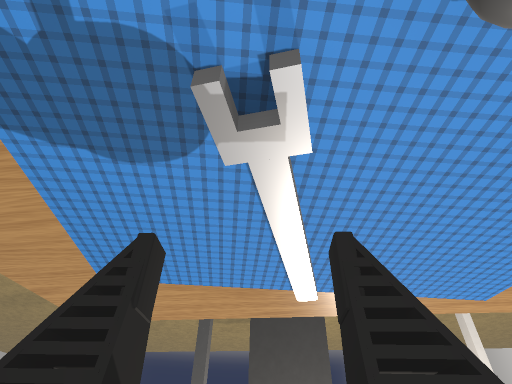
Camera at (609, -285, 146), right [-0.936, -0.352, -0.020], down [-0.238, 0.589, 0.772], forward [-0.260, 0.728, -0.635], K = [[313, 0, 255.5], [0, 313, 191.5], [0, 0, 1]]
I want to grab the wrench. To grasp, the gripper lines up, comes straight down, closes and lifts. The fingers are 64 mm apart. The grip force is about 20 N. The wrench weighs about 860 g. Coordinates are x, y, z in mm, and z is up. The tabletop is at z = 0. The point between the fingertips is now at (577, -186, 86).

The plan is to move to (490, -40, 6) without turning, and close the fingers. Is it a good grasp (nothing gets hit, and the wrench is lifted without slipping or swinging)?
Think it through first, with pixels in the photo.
Open fingertips: (251, 259) and (318, 259)
Their height above the table: 6 mm
Way in: clear.
The fingers overlap it by 8 mm from their tips.
Width at the pads: 25 mm
Once gripped, the pads press on it about 5° from head-on.
Weight: about 860 g
Center of mass: (286, 220), 69 mm horizontally from the middle of where it's gripped
That's more twist than the pads can resist.
Answer: No

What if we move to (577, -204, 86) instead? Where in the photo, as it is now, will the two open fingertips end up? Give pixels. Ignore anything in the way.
(168, 218) and (359, 216)

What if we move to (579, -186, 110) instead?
(139, 304) and (334, 305)

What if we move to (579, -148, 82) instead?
(149, 273) and (283, 273)

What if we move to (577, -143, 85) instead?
(150, 282) and (282, 282)

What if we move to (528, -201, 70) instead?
(291, 215) and (447, 213)

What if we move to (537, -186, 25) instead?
(261, 158) and (382, 156)

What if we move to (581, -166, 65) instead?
(156, 221) and (294, 220)

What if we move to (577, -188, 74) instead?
(168, 214) and (329, 212)
